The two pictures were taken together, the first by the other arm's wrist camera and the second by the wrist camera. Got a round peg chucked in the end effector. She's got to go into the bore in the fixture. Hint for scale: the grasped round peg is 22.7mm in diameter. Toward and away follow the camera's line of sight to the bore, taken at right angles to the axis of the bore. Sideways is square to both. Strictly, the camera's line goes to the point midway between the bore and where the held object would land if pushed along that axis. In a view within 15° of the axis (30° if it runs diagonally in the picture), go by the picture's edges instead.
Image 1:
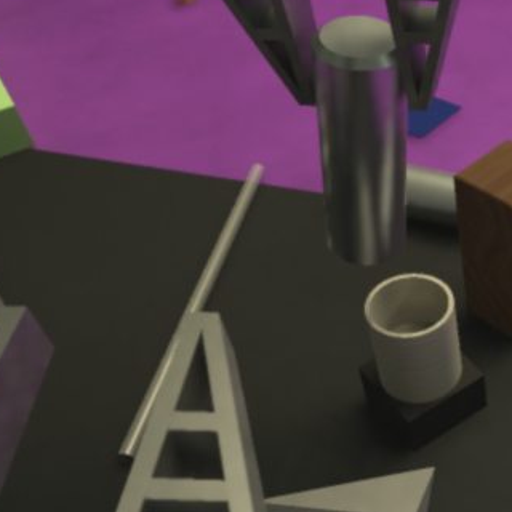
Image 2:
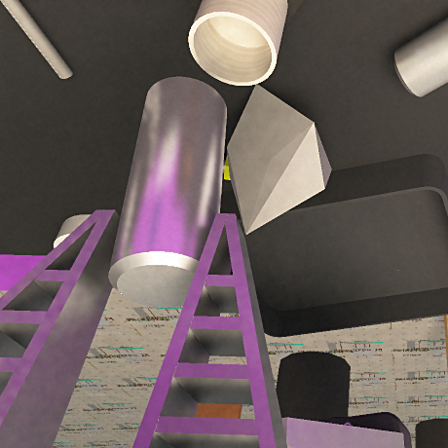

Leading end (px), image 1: (366, 243)
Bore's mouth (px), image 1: (409, 304)
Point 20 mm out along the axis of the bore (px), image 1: (401, 257)
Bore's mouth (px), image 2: (233, 51)
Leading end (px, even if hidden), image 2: (188, 103)
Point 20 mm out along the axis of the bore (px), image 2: (221, 89)
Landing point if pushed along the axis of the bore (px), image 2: (205, 54)
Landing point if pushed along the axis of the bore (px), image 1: (379, 303)
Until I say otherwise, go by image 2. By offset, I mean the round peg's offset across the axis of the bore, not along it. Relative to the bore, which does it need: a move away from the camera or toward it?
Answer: toward
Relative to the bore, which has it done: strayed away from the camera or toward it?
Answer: away
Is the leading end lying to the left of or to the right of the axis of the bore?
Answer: Left
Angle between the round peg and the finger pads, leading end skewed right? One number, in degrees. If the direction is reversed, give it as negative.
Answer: -11
